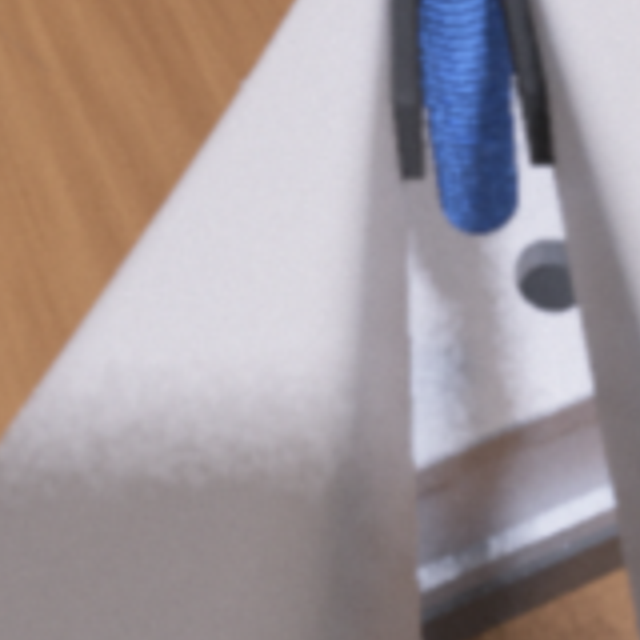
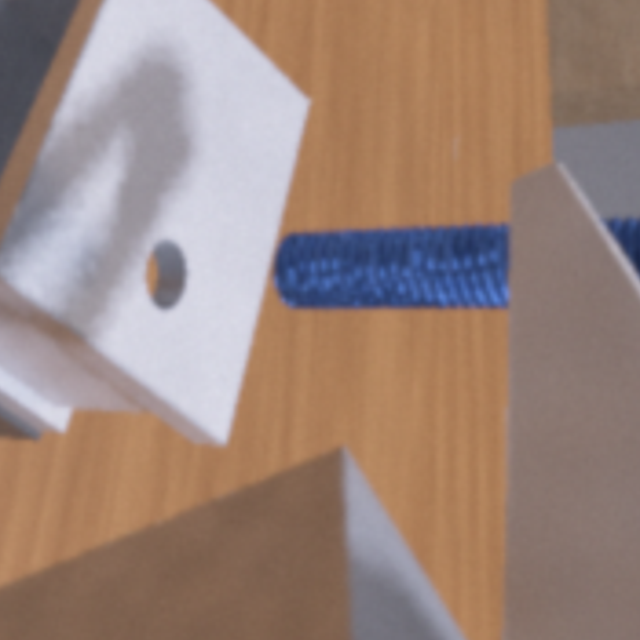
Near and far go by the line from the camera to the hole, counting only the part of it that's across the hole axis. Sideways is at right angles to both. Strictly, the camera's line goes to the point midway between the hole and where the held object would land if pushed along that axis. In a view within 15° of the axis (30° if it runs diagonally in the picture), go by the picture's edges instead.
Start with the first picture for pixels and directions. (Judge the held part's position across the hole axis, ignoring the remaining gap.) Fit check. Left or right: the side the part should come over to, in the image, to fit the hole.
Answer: Right
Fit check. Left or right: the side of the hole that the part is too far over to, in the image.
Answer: Left
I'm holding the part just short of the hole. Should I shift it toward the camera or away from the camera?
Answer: I should shift it away from the camera.
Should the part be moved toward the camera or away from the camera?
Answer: away from the camera
